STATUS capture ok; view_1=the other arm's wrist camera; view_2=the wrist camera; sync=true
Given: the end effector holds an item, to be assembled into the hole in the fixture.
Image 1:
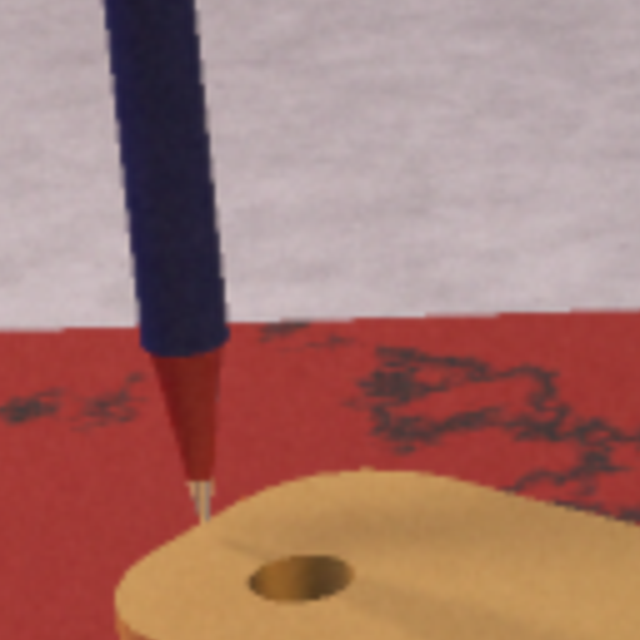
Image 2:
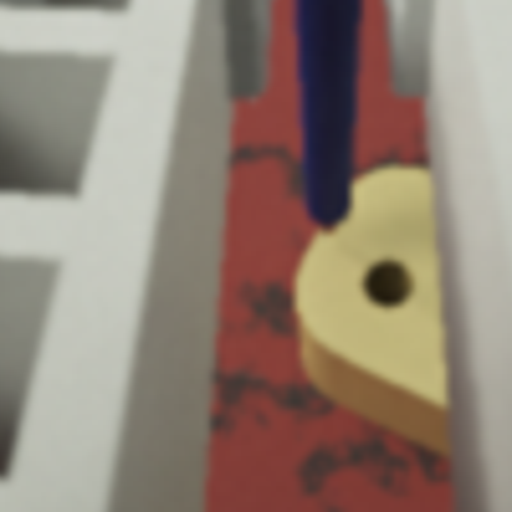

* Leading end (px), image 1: (204, 521)
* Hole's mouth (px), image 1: (301, 578)
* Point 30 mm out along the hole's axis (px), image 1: (265, 218)
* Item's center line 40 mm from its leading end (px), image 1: (154, 48)
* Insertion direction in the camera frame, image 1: [0.08, 0.95, 0.29]
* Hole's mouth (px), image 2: (388, 283)
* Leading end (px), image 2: (328, 236)
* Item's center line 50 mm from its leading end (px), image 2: (328, 114)
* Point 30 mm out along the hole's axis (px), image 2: (398, 227)
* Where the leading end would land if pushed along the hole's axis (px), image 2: (328, 238)
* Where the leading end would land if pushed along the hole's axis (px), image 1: (206, 535)
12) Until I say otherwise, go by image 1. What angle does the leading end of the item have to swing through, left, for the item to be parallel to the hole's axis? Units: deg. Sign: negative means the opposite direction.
0
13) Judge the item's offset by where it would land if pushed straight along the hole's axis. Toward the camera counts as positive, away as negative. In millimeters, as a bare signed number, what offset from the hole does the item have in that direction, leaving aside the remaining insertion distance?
-10
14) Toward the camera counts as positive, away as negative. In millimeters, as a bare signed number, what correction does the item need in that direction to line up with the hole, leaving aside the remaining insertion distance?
10
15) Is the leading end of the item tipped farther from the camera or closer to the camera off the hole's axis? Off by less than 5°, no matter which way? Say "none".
none
